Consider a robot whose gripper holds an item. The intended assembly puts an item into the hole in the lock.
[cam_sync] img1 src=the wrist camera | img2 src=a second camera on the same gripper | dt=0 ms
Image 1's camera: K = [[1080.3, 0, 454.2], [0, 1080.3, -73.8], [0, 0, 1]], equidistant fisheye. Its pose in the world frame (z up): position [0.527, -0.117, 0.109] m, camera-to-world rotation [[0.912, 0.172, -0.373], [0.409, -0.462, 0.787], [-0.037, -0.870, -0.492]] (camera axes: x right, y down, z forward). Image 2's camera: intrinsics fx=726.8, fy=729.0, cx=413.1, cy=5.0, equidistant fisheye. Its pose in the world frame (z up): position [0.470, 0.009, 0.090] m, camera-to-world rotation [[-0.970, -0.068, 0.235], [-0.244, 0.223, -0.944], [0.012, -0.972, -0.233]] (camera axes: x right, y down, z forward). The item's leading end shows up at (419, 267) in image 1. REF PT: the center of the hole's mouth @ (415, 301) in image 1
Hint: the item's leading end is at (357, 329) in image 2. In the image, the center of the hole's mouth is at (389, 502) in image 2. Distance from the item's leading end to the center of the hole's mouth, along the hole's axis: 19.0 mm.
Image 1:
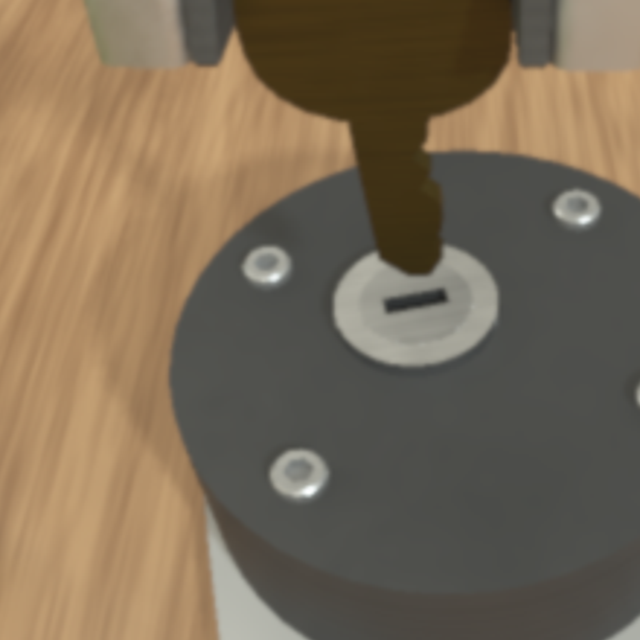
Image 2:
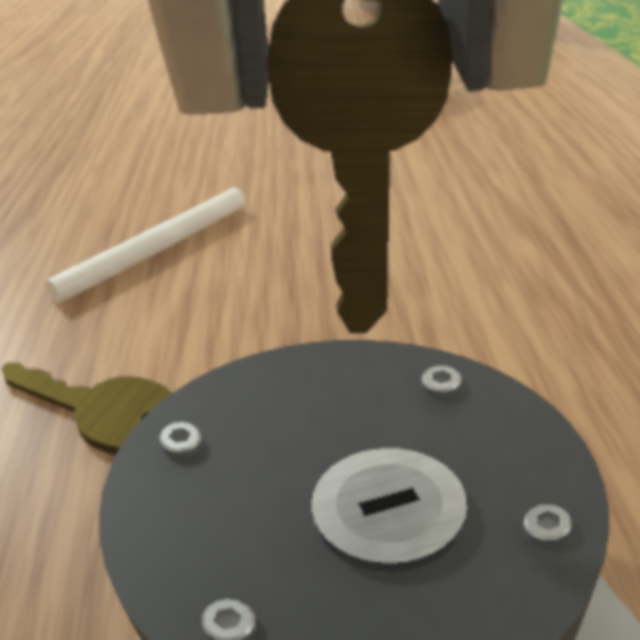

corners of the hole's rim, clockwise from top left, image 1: (382, 299), (444, 287), (449, 302), (386, 314)
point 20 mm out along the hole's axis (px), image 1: (403, 173)
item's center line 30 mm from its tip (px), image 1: (378, 40)
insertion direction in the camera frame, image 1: [0.04, 0.87, 0.49]
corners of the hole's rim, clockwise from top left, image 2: (357, 503), (413, 487), (421, 500), (364, 517)
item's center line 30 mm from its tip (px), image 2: (359, 84)
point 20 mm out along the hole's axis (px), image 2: (387, 390)
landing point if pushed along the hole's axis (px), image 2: (361, 435)
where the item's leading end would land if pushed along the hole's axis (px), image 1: (430, 385)

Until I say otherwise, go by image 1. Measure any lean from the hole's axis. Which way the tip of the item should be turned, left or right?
It should be turned to the left.

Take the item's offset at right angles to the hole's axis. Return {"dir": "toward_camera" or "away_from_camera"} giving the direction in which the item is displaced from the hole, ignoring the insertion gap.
{"dir": "toward_camera"}

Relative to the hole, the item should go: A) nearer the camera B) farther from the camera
B

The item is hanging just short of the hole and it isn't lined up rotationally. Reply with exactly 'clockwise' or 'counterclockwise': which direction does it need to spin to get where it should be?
counterclockwise

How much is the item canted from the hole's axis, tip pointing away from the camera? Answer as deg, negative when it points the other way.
9

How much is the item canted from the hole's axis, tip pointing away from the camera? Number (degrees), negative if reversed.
9

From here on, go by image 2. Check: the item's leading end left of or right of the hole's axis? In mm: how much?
left, 3.2 mm

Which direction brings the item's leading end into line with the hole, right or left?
right
